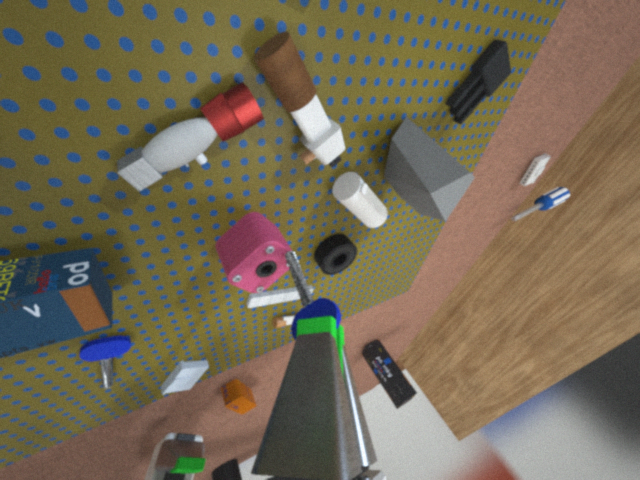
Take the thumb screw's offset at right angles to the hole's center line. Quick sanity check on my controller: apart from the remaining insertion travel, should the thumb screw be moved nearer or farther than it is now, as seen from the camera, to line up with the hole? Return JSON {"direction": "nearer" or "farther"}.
{"direction": "farther"}
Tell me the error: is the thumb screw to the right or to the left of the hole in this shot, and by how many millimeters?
To the right, 15.0 millimeters
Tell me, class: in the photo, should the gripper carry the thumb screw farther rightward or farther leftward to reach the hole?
It should carry it farther leftward.
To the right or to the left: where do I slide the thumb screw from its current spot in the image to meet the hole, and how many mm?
To the left, 15.0 mm
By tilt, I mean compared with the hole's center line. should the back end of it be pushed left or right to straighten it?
right
